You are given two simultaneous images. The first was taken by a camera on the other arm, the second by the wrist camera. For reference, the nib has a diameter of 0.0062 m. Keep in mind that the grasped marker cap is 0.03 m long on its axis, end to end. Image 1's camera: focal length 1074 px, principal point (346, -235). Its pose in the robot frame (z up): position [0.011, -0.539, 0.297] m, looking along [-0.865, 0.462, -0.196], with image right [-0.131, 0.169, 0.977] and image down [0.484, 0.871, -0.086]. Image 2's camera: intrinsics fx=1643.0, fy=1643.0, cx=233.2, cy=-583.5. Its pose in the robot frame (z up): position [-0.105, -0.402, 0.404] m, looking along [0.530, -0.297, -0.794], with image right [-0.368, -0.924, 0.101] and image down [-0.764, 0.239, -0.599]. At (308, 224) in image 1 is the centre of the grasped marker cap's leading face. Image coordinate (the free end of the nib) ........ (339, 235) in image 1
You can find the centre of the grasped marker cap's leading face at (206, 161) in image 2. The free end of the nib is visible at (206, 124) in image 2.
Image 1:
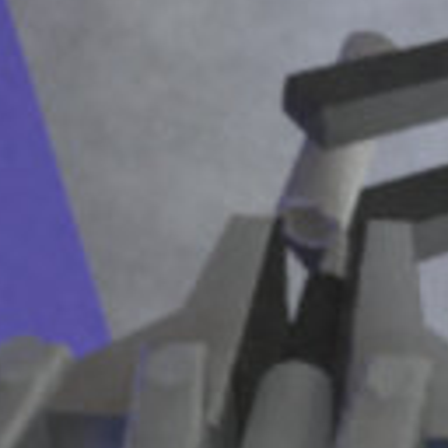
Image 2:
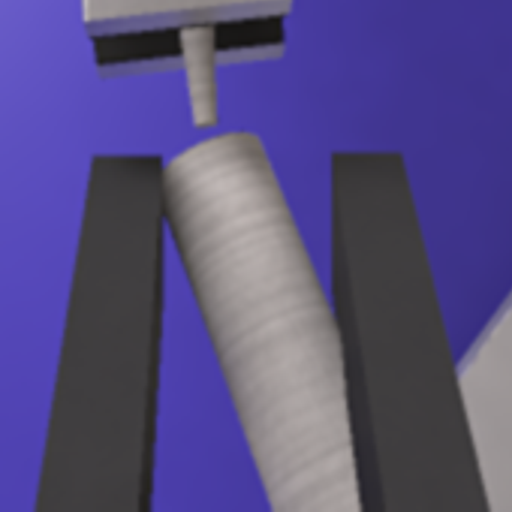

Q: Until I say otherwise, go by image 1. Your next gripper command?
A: Swing the grasped marker cap's rear end 4.3° left and 17.8° to the far side, pivoting on its leading end. Shift the grasped marker cap 4 mm right and 1 mm to the near side. Then guide it straight on.
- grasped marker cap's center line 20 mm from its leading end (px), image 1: (352, 106)
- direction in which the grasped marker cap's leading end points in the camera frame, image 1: [-0.29, 0.50, -0.82]
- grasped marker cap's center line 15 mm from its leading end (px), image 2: (279, 347)
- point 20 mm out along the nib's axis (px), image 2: (235, 410)
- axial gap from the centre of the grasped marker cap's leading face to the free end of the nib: 2 mm
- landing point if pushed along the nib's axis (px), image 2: (204, 137)
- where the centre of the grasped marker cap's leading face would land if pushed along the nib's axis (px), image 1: (305, 234)
